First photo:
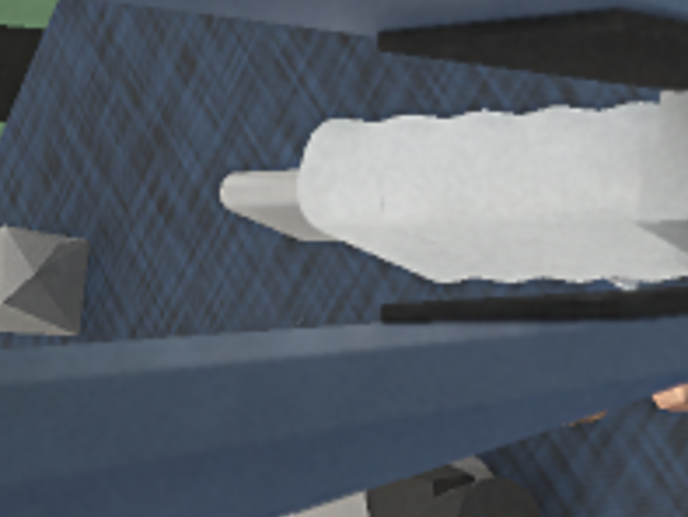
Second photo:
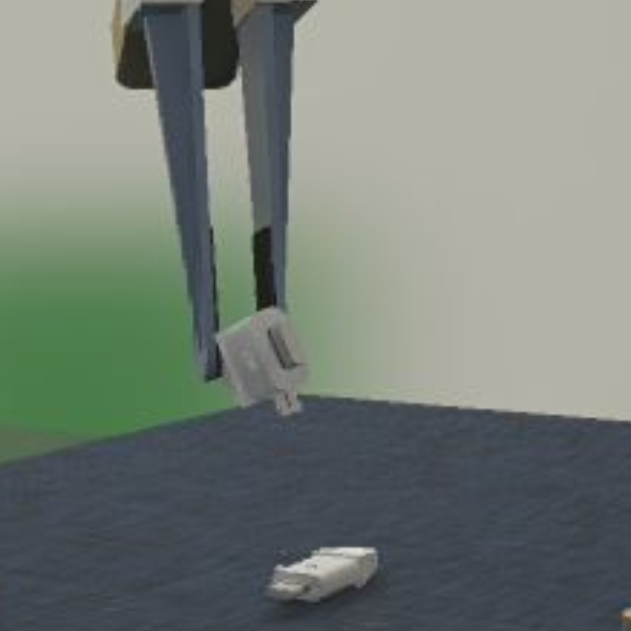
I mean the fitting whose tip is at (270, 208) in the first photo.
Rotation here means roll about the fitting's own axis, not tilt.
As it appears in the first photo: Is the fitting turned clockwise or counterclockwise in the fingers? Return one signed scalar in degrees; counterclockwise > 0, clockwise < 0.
-20
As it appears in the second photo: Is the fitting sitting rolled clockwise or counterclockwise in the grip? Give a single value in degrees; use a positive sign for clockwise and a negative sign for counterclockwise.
-20
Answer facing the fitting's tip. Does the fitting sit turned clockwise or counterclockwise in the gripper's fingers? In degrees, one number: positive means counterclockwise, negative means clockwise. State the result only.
+20
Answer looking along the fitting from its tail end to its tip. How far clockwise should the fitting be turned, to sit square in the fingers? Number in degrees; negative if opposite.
-20
